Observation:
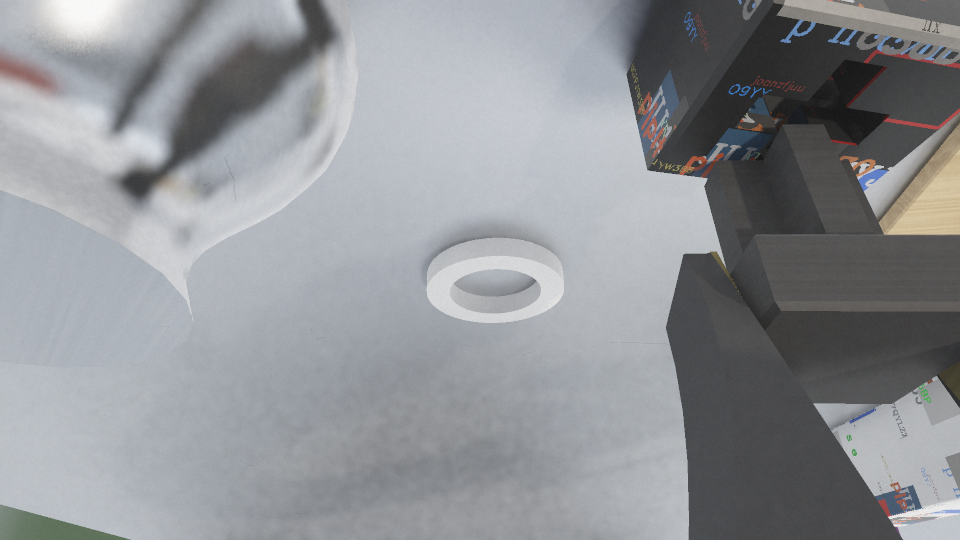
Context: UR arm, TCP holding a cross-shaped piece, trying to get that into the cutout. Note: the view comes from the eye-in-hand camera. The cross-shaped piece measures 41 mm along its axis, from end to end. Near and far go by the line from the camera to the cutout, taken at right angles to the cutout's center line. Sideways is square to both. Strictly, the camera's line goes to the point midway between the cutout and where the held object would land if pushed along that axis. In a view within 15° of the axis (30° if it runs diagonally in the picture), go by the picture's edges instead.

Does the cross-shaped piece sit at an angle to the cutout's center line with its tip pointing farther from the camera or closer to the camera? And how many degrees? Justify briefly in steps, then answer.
Tip at (774, 173)
30 mm back along its center line: (822, 303)
If it were straight, that would be at (823, 307)
The difference has a component of 4.2 px closer to the camera
At about 2.38 px/mm, that's 4.2 / 2.38 = 1.8 mm
Its tail end leans asin(1.8 / 30) = 3° that way, so its tip points farther from the camera
Answer: farther, 3°

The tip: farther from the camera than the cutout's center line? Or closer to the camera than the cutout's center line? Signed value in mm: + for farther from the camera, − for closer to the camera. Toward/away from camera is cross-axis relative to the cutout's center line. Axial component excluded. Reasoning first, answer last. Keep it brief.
Tip at (774, 173), cutout at (811, 121)
Gap along the axis ≈ 2.2 mm
Pushed straight in, it lands at (771, 165)
Its miss has a component of 25.6 px farther from the camera
Scale that way ≈ 3.12 px/mm
Offset = 25.6 / 3.12 = 8.2 mm
Answer: 8.2

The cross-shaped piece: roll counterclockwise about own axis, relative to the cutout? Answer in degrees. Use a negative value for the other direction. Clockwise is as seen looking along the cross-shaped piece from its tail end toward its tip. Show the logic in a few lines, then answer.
Across its tip, its midline runs from (709, 173) to (839, 173)
Matched to the cutout, that would run from (715, 164) to (831, 183)
So it's rolled about 13° counterclockwise
Answer: 13

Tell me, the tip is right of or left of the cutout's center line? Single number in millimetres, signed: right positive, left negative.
-9.0

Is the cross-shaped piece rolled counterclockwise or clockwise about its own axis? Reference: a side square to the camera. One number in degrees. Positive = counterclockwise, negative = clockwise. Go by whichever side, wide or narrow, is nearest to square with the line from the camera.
-33

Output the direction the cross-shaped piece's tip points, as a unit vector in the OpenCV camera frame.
[0.02, -0.83, 0.56]

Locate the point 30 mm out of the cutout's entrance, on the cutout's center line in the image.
(872, 259)

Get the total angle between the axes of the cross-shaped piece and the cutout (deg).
3°
